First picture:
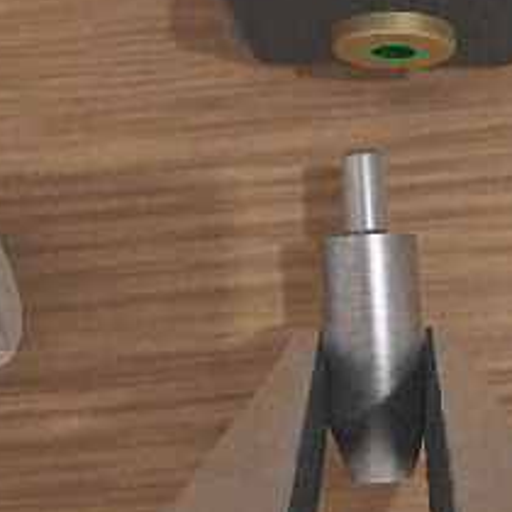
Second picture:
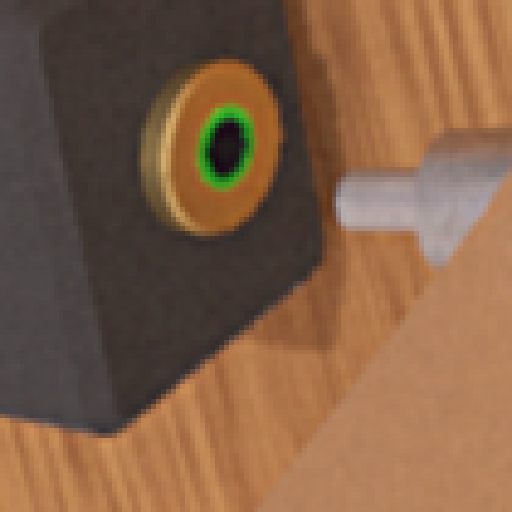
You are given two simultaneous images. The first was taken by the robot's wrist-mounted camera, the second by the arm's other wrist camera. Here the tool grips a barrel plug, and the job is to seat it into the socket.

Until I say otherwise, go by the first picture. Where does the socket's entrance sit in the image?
[393, 52]
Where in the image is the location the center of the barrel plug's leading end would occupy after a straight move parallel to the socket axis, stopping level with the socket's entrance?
[363, 51]
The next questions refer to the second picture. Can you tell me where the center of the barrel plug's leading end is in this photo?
[348, 199]
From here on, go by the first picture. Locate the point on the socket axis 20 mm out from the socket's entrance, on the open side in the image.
[392, 206]
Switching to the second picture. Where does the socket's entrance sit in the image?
[226, 147]
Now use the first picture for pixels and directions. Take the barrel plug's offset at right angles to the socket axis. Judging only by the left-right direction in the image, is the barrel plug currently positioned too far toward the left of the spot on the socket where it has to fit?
Yes
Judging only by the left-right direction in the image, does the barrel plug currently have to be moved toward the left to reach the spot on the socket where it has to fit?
No
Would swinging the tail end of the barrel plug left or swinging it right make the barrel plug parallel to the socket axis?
left
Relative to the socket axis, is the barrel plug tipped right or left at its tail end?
right
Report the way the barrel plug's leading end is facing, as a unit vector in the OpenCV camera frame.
[-0.06, -0.99, 0.11]
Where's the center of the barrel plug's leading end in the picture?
[361, 151]
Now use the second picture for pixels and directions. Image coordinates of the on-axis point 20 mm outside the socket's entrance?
[407, 164]
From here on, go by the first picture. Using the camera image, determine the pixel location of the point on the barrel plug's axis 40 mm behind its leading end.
[381, 475]
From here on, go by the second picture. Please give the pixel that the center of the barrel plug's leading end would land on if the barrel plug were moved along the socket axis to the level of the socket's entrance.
[233, 187]
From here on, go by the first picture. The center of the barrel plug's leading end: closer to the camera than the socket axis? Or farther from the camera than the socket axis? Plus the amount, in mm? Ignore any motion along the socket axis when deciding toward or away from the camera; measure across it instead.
closer, 0.1 mm
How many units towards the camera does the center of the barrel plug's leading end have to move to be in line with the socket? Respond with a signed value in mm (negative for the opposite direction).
-0.1
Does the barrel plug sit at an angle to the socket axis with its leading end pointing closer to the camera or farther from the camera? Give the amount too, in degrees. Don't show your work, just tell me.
closer, 2 degrees
